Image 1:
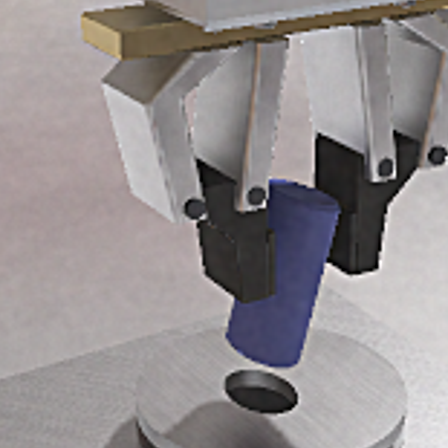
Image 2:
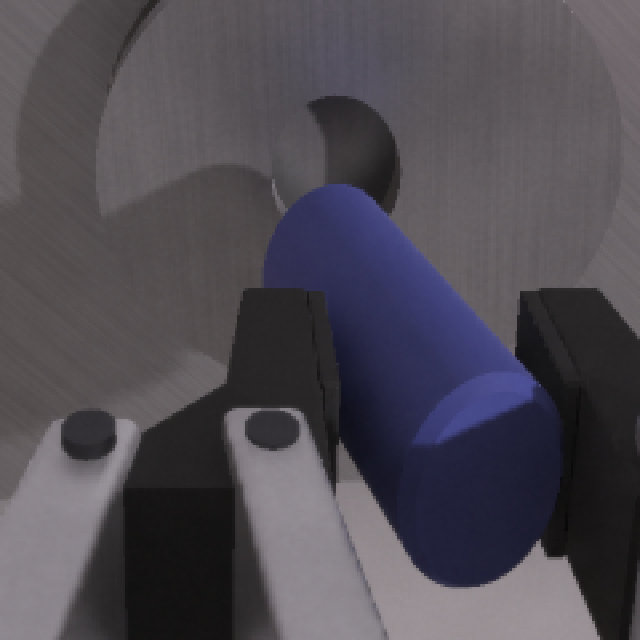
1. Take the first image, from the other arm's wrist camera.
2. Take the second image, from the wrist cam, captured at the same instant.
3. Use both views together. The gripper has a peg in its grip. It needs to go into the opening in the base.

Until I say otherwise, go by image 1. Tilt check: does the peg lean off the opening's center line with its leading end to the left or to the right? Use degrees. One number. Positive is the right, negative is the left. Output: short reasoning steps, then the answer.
Leading end at x=261, y=351
30 mm back along its center line: x=290, y=236
If it were straight, that would be at x=264, y=241
The difference has a component of 26.2 px to the right
At about 4.21 px/mm, that's 26.2 / 4.21 = 6.2 mm
Its tail end leans asin(6.2 / 30) = 12° that way, so its leading end points to the left
Answer: -12
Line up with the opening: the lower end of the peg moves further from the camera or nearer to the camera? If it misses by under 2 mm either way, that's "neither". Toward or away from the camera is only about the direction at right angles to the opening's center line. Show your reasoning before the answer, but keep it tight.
Image 1: leading end at x=261, y=351, opening at x=260, y=391
Image 2: leading end at x=325, y=265, opening at x=336, y=175
Let g be the gap along the axis, d the offset away from image 1's camera, and s the offset to the right in image 1
s ≈ -0.1 mm
In image 1 it looks 9.8 mm out along the axis: 0.85 g + 0.53 d = 9.8
In image 2 it looks 10.5 mm out along the axis: 0.49 g - 0.63 d + 0.6 s = 10.5
Solving: g = 14.8 mm, d = -5.2 mm
Answer: Further
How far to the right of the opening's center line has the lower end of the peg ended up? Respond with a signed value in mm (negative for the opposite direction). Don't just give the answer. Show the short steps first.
Leading end at x=261, y=351, opening at x=260, y=391
Gap along the axis ≈ 14.8 mm
Pushed straight in, it lands at x=259, y=401
Its miss has a component of 0.4 px to the left
Scale that way ≈ 3.87 px/mm
Offset = 0.4 / 3.87 = 0.1 mm
Answer: -0.1
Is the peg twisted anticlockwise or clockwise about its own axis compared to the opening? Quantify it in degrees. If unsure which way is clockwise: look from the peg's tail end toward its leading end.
4° clockwise
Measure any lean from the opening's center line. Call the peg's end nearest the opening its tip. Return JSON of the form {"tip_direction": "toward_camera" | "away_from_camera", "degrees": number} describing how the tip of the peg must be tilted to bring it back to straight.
{"tip_direction": "away_from_camera", "degrees": 11}
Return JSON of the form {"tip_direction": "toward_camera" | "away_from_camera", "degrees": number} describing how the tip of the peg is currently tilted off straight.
{"tip_direction": "toward_camera", "degrees": 11}
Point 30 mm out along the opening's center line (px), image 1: x=263, y=287
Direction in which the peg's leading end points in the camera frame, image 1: [-0.22, 0.88, 0.42]
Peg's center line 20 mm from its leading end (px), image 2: x=392, y=359
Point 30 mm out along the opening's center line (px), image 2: x=364, y=309
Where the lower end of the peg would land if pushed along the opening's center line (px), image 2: x=314, y=204
